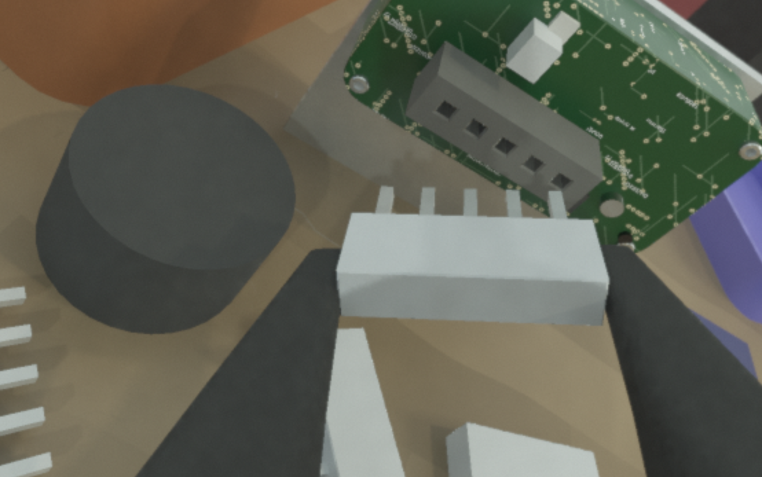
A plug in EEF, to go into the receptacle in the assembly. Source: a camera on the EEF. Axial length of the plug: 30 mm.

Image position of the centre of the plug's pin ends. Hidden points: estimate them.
(470, 194)
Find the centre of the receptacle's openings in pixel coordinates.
(504, 147)
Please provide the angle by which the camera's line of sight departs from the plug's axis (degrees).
32.3 degrees
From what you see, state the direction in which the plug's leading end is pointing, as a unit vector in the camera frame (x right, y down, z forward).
[0.06, -0.42, 0.91]
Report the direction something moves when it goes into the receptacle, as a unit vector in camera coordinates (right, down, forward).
[0.14, -0.56, 0.82]
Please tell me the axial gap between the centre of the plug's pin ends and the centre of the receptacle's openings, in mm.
24 mm
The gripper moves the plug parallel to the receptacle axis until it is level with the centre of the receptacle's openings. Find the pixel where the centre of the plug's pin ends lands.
(479, 121)
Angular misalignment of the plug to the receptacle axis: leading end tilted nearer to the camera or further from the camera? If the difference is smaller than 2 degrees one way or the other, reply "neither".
Further
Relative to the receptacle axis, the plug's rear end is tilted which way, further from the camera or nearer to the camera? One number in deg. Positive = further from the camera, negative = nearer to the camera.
-9.6
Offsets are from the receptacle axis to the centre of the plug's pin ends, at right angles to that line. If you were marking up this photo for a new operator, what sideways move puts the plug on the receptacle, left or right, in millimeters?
Right, 6 mm
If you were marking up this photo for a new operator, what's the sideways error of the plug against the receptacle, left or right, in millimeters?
Left, 6 mm
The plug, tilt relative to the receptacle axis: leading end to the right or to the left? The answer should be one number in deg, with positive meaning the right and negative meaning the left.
-4.3
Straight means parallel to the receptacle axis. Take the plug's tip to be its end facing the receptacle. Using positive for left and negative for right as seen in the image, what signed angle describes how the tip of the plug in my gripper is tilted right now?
4.3°
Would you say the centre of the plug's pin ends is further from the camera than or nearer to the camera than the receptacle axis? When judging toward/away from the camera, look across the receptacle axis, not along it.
Nearer
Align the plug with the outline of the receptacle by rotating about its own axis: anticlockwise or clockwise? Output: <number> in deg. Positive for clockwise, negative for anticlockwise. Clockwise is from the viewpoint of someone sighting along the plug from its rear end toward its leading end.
34.3
